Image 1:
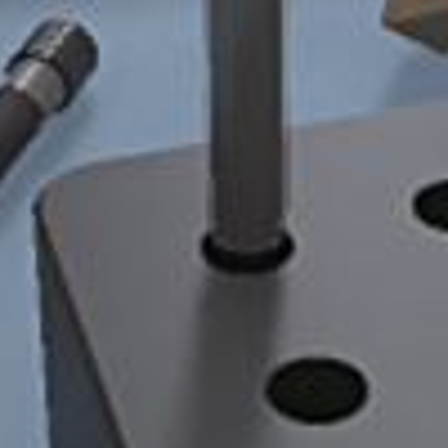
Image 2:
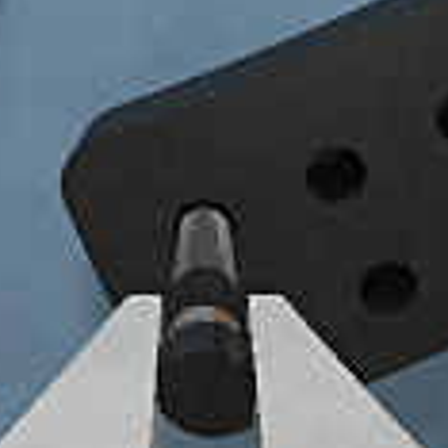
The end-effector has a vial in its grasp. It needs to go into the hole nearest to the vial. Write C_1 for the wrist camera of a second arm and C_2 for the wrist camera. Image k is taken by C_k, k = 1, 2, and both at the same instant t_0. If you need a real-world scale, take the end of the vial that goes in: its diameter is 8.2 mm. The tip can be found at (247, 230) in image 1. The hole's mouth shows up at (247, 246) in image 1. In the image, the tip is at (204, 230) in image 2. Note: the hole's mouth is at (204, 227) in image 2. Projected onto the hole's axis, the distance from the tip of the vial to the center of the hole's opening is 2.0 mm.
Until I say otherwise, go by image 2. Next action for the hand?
It's lined up and straight, so slide it straight in.
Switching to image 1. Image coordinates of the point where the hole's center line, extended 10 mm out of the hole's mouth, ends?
(246, 165)
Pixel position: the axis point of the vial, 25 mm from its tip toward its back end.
(245, 20)
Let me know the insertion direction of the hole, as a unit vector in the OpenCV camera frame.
[-0.01, 0.87, 0.50]
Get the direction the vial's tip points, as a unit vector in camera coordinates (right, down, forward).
[-0.01, 0.87, 0.50]
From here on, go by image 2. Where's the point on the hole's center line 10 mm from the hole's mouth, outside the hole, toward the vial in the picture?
(204, 244)
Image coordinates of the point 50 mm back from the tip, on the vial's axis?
(205, 345)
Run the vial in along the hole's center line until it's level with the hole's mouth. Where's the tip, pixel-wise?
(204, 227)
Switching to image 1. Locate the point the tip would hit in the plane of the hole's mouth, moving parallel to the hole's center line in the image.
(247, 246)
